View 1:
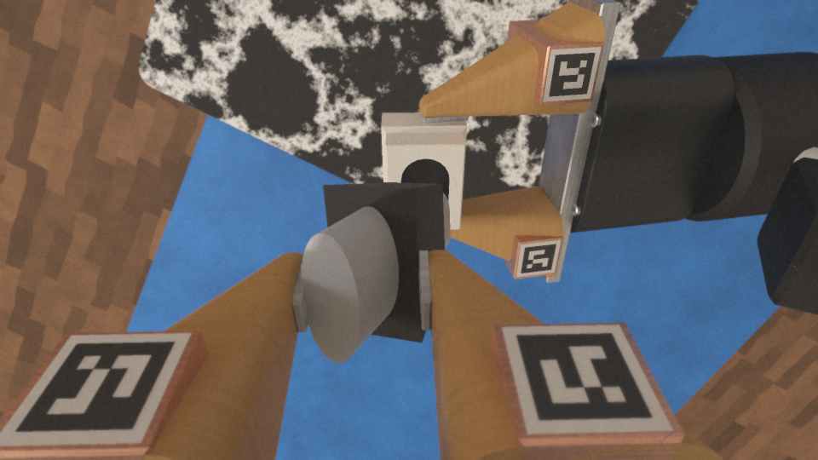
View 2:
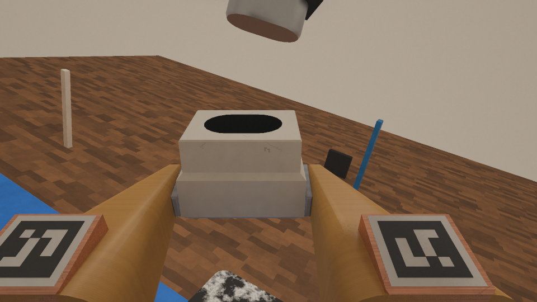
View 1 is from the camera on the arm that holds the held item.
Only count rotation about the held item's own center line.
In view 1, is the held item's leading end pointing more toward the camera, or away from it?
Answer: away
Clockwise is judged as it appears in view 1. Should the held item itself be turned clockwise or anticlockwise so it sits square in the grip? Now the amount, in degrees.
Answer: clockwise, 2.7°
